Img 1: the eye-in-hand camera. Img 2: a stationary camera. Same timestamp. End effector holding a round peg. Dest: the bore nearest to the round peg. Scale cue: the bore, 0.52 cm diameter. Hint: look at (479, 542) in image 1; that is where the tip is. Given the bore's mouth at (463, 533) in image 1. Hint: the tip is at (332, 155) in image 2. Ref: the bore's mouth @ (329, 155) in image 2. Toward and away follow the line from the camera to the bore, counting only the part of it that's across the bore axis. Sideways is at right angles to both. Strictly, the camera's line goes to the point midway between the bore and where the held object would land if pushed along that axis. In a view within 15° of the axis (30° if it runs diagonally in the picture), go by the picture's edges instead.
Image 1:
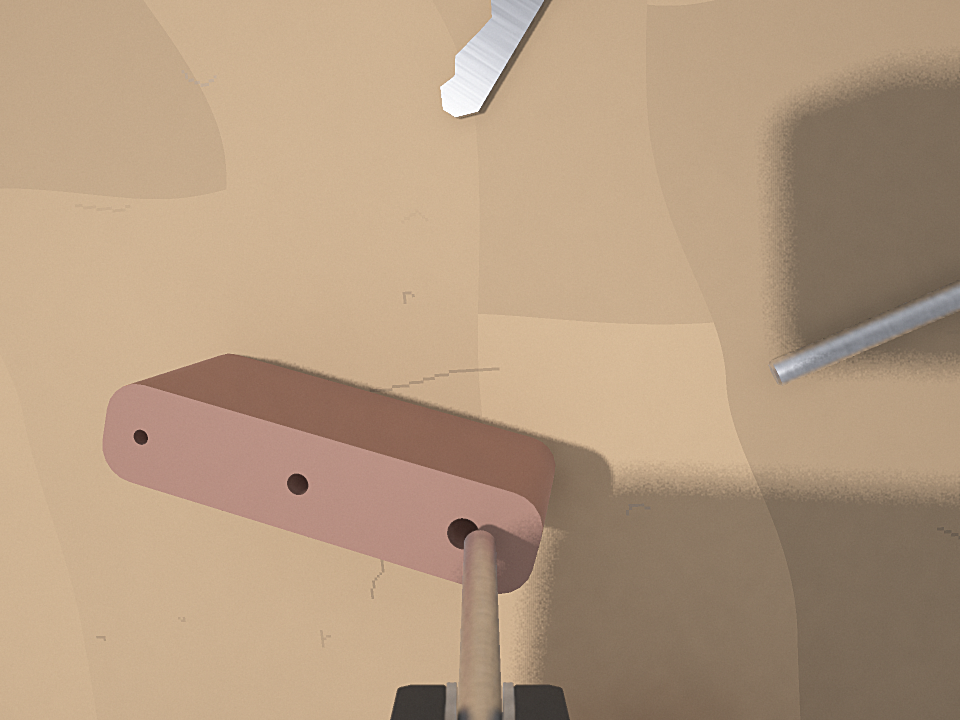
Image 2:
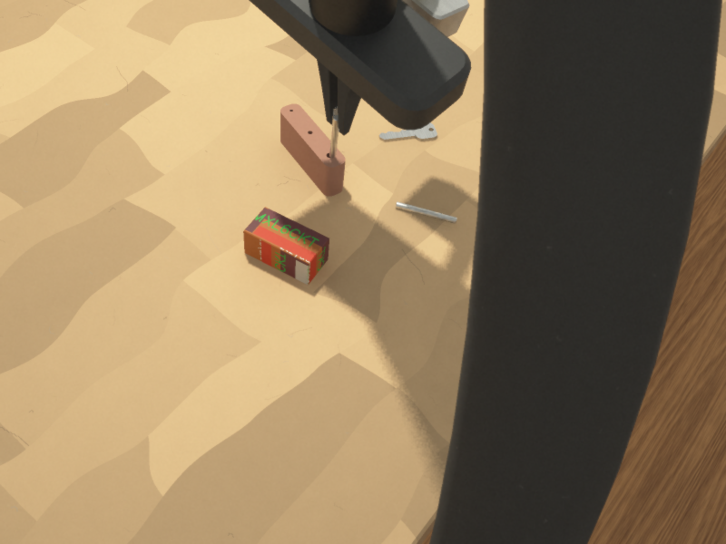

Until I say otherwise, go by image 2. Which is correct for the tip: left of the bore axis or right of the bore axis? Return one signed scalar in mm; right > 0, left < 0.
2.1

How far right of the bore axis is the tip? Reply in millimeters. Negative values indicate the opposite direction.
2.1

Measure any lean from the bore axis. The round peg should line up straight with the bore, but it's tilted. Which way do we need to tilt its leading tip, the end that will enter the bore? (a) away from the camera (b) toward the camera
b

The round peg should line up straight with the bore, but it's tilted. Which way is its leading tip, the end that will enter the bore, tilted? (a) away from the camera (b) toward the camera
a

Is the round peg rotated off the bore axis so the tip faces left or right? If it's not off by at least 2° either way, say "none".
none

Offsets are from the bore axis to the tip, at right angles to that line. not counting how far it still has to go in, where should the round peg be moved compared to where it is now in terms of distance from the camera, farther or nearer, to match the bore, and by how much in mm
farther, 2.2 mm

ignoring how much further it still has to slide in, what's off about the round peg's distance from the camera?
it's too close
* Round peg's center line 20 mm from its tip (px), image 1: (479, 628)
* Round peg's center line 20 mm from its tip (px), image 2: (334, 140)
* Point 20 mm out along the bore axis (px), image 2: (331, 135)
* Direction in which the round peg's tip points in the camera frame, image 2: [-0.10, 0.42, 0.90]
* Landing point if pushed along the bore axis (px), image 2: (332, 157)
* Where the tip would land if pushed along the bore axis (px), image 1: (482, 536)
